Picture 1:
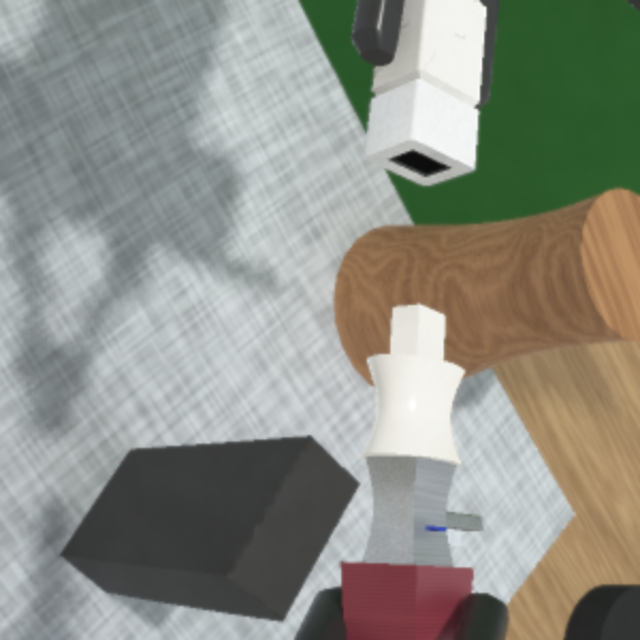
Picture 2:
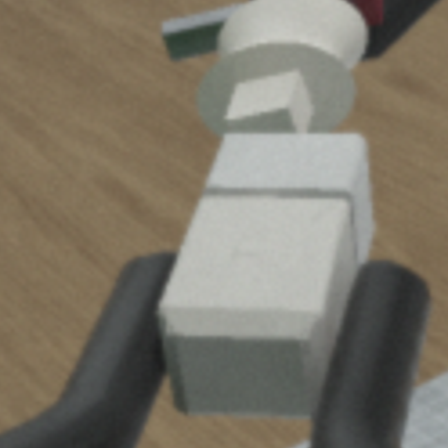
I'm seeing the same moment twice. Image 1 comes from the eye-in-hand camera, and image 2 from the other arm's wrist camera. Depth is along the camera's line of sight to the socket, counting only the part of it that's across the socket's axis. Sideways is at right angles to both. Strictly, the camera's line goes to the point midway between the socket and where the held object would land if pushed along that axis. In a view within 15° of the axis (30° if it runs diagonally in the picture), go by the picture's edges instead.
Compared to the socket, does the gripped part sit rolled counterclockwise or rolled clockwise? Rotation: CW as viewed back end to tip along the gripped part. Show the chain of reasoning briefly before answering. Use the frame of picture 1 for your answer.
Across its tip, its midline runs from (406, 312) to (432, 309)
Matched to the socket, that would run from (408, 313) to (430, 308)
So it's rolled about 13° clockwise
=> clockwise
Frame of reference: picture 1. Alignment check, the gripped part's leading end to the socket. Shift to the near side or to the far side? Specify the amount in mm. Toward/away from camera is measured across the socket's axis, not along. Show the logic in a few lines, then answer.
Picture 1: tip at (419, 310), socket at (419, 163)
Picture 2: tip at (264, 132), socket at (299, 184)
Let g be the gap along the axis, d the offset away from picture 1's camera, and s the offset to the right in picture 1
s ≈ 1.3 mm
In picture 1 it looks 17.6 mm out along the axis: 0.91 g + 0.41 d = 17.6
In picture 2 it looks 3.3 mm out along the axis: 0.54 g - 0.78 d + 0.32 s = 3.3
Solving: g = 16.0 mm, d = 7.4 mm
=> near side, 7.4 mm
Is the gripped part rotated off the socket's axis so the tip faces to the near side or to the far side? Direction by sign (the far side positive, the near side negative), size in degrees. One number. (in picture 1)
-3
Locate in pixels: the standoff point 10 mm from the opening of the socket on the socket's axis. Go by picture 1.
(413, 242)
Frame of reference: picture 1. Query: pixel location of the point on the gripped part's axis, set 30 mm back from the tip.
(408, 562)
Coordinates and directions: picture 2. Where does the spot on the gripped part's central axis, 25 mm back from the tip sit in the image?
(301, 11)
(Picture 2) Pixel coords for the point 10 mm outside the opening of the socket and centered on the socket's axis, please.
(318, 120)
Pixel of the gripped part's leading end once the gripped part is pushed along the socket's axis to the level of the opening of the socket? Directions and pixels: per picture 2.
(228, 234)
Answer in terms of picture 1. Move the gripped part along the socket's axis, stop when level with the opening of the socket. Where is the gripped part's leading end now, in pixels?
(428, 188)
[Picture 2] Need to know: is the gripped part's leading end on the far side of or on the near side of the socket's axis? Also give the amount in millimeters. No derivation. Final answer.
far side, 6.4 mm
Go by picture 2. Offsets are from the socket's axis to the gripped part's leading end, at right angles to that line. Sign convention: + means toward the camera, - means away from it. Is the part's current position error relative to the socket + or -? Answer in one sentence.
The error is -.
